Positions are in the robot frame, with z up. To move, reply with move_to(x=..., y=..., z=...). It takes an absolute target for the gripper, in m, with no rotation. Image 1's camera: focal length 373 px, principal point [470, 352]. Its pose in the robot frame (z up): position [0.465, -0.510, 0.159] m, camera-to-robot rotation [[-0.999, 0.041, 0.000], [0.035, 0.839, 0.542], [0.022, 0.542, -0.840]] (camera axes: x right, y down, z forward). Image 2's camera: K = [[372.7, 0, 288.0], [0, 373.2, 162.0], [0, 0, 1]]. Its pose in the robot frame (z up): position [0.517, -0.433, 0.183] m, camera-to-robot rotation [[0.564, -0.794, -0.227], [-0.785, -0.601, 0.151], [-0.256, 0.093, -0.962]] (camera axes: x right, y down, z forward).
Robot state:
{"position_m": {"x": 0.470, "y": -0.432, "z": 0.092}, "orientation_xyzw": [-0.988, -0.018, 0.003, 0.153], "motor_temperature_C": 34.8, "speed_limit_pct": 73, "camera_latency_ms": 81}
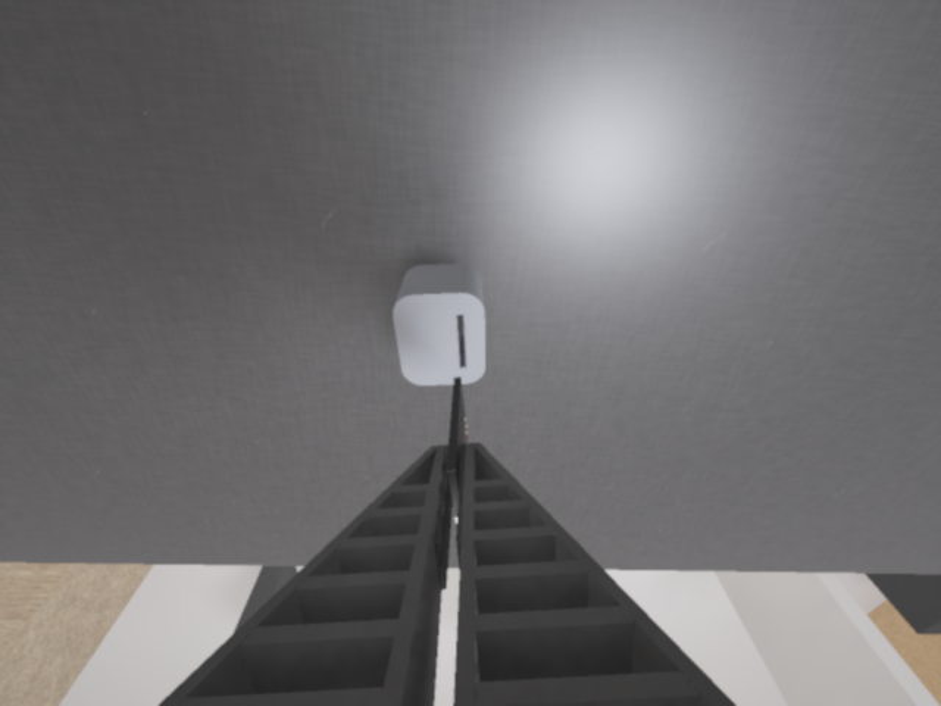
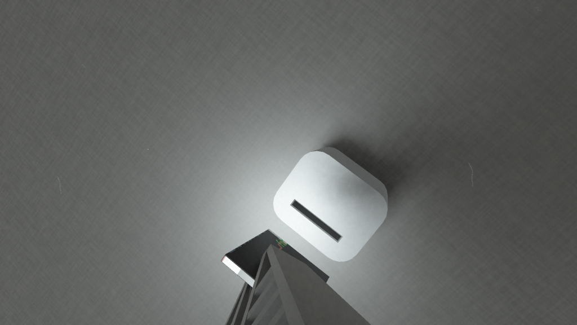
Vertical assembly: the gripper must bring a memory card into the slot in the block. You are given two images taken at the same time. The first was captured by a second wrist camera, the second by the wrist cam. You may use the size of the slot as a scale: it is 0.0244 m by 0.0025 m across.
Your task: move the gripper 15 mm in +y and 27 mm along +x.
move_to(x=0.497, y=-0.417, z=0.092)
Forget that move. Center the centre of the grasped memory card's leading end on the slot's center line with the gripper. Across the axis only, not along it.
move_to(x=0.470, y=-0.430, z=0.092)
